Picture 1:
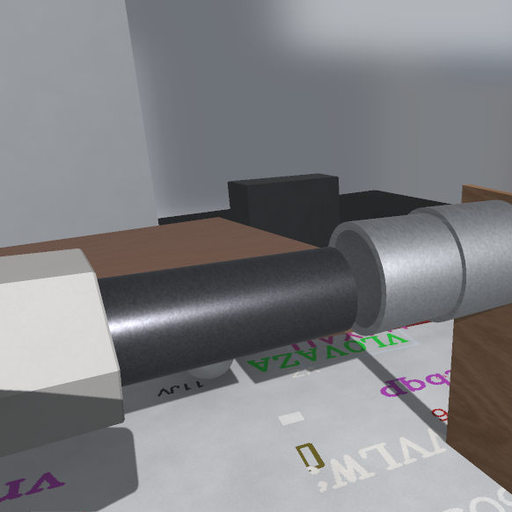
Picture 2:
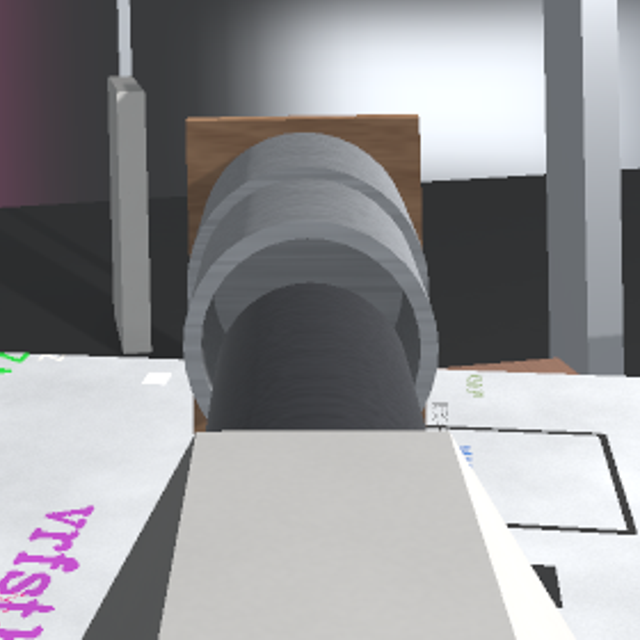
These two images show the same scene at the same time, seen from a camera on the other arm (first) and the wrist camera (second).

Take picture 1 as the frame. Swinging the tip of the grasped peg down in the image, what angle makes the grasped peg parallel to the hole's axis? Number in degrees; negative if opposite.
0
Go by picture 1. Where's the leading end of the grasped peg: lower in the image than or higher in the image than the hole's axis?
Lower
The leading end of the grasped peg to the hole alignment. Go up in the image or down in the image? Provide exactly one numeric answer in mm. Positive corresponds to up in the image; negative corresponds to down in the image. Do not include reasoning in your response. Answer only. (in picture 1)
2
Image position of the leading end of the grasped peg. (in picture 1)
(335, 289)
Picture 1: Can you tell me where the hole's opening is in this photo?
(354, 279)
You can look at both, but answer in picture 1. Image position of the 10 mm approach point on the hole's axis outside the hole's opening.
(326, 285)
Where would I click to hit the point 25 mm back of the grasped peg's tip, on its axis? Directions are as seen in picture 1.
(259, 304)
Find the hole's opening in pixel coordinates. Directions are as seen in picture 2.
(310, 347)
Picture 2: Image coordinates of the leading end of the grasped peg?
(312, 378)
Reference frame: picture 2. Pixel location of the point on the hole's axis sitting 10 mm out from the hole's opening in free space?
(311, 372)
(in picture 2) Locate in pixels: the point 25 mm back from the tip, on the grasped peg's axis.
(316, 454)
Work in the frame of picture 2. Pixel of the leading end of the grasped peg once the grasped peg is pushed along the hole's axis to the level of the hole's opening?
(311, 361)
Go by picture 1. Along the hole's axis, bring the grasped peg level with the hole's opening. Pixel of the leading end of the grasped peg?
(354, 285)
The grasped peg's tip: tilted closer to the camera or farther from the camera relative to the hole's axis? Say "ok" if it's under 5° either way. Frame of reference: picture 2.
ok
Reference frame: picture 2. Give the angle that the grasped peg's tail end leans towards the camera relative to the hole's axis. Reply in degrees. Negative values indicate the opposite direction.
0
